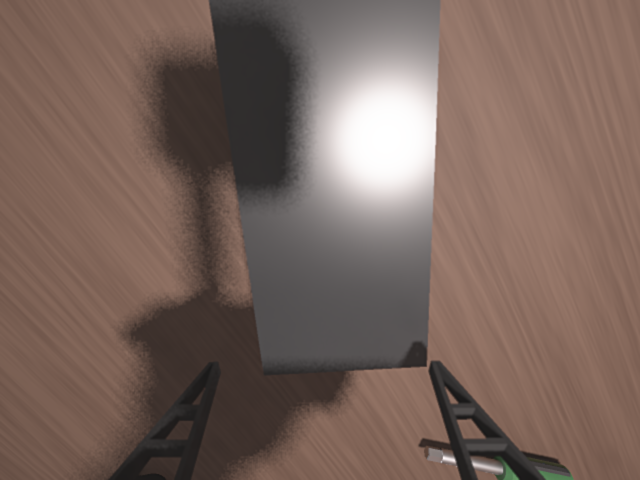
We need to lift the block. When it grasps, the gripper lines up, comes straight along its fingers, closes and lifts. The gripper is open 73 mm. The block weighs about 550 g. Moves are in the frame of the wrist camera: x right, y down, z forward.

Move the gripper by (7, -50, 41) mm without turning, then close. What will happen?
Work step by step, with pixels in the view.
Open fingertips: (261, 228) and (415, 227)
Their height above the table: 32 mm
Way in: clear.
The fingers overlap it by 44 mm from their tips.
Width at the pads: 65 mm
Once gripped, the pads press on it head-on.
Weight: about 550 g
Center of mass: (332, 193)
The pads can hold that.
Answer: It's held firmly, and lifts cleanly.
